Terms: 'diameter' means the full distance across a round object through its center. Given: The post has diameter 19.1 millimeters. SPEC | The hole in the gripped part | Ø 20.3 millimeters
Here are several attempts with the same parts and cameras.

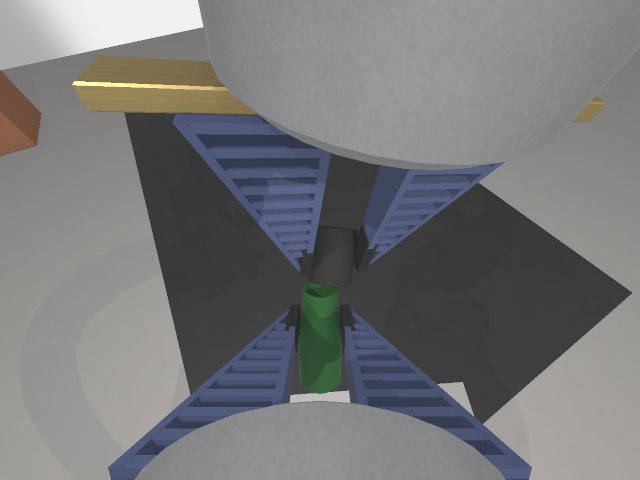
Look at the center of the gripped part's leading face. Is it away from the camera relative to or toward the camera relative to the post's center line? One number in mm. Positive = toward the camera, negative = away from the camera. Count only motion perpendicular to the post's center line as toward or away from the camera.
-1.2
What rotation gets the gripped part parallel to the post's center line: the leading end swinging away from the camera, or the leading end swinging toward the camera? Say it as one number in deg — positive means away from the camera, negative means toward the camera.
15
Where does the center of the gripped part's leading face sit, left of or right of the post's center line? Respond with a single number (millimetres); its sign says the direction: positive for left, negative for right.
-4.9
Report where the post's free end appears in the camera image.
(319, 288)

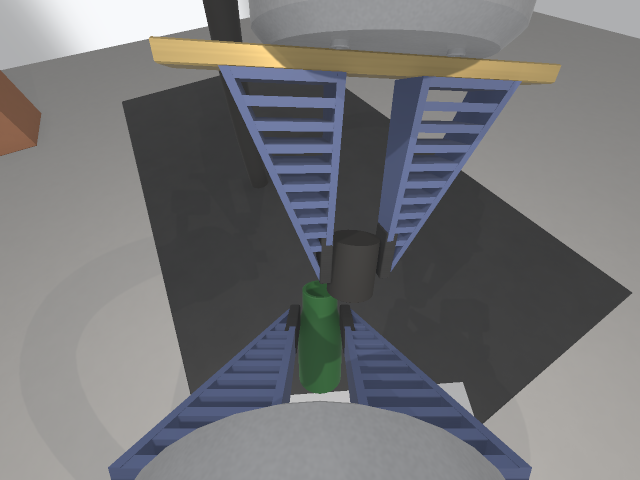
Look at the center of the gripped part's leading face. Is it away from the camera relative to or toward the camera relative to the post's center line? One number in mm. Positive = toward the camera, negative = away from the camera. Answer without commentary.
5.0
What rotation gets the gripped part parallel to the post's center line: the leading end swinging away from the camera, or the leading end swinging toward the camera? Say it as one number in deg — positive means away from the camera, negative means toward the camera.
0
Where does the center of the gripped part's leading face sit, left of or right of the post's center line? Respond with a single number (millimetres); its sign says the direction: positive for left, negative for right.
-15.6
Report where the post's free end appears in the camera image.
(319, 288)

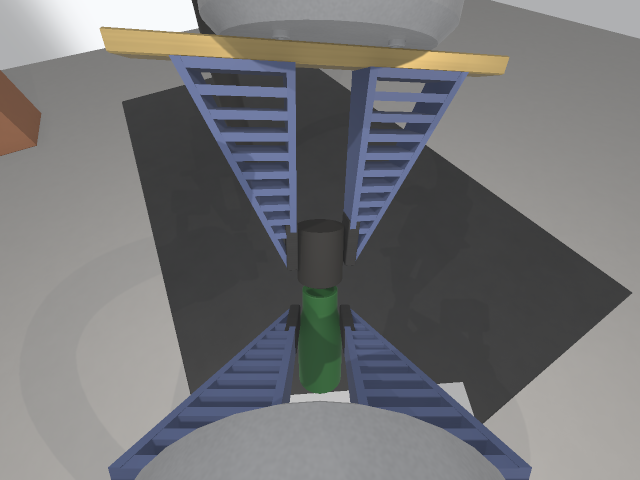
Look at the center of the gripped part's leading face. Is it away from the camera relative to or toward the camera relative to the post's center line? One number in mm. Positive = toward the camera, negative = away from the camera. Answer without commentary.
0.0
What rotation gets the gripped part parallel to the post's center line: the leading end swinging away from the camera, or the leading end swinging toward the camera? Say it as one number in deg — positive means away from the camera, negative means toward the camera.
0
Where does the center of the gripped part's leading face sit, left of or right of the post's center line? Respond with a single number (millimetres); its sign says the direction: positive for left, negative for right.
0.0
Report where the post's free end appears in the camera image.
(319, 288)

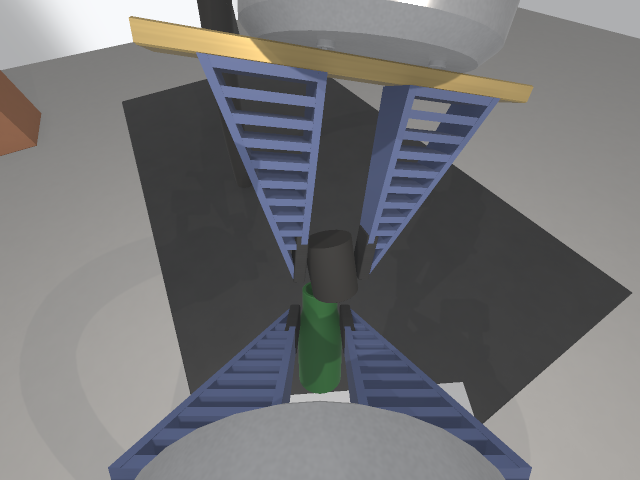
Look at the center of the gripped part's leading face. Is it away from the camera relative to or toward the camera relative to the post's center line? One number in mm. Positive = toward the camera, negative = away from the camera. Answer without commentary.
4.4
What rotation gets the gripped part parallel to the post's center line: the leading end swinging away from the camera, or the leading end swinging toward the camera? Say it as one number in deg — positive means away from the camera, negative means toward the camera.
-1
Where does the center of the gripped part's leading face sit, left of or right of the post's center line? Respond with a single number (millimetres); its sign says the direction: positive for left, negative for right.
-8.2
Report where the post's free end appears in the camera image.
(319, 288)

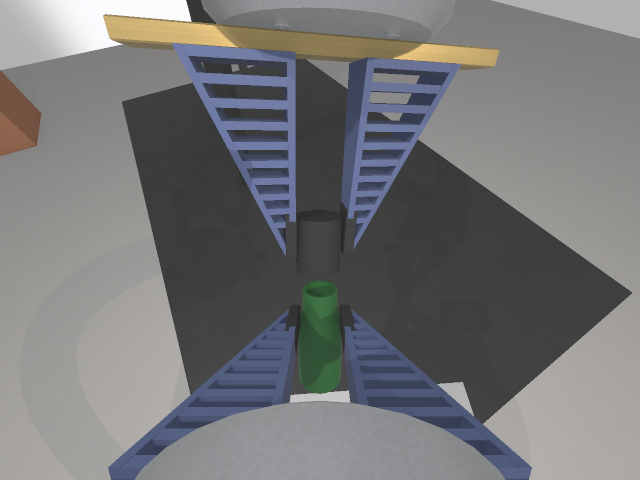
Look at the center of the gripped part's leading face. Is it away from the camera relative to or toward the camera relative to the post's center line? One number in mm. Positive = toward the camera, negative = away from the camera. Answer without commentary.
-4.2
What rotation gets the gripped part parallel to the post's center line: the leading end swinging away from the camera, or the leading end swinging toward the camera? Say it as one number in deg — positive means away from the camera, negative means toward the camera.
0
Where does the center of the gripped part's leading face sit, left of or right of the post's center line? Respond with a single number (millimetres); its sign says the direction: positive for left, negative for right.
0.9
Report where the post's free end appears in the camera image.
(319, 288)

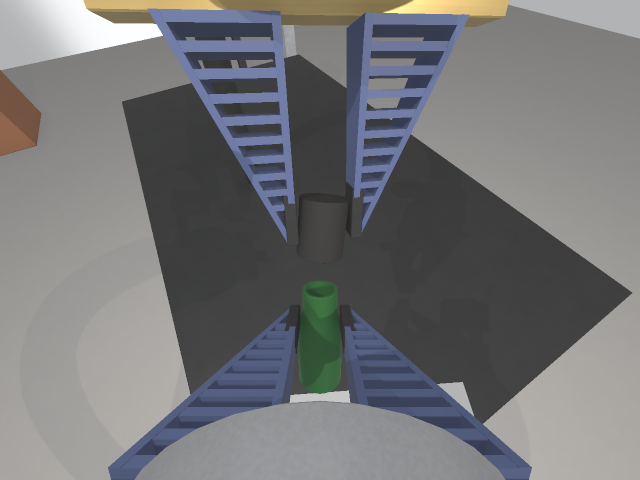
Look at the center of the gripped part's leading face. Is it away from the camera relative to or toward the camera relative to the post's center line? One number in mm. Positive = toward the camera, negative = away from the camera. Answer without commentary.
-0.3
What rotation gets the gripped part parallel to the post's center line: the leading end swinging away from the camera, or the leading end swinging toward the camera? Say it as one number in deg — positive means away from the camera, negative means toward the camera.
0
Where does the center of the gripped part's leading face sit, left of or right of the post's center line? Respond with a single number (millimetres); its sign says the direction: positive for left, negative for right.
0.3
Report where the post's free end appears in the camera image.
(319, 288)

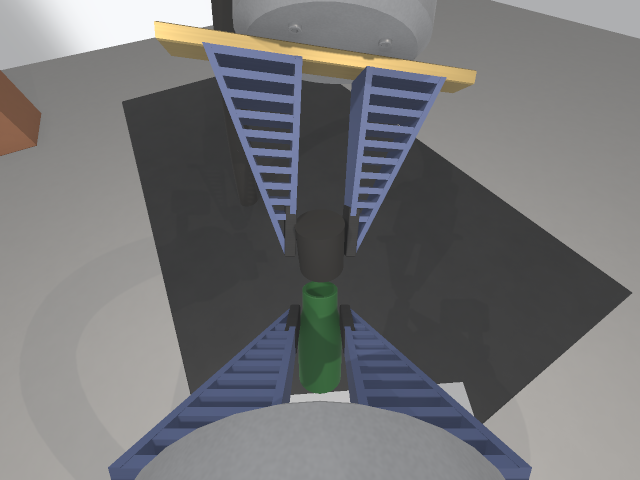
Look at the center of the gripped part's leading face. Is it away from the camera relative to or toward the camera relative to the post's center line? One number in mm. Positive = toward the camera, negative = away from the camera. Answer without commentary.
-5.3
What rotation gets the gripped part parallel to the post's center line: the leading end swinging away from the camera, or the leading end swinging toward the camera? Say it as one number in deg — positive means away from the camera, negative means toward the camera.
-21
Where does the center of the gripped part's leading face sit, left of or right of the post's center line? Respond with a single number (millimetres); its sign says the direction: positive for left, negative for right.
-0.9
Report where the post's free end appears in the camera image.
(319, 288)

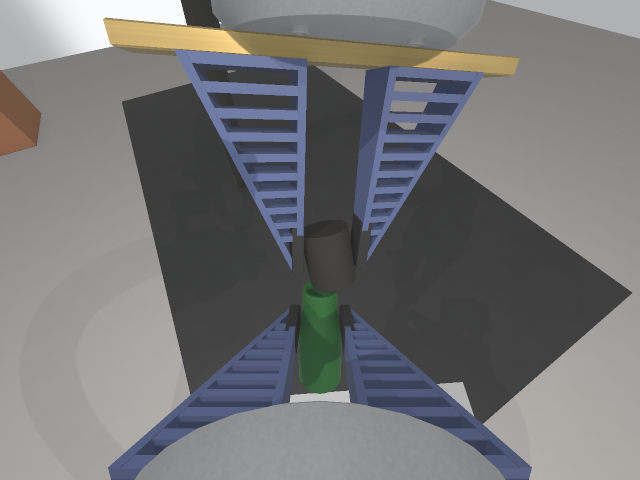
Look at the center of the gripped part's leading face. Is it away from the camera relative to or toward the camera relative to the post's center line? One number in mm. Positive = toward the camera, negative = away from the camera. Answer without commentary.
1.9
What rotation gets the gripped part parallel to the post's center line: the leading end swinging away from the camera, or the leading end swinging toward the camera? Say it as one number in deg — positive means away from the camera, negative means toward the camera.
-2
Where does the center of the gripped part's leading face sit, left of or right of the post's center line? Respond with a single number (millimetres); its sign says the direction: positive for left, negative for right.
-7.1
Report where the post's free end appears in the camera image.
(319, 288)
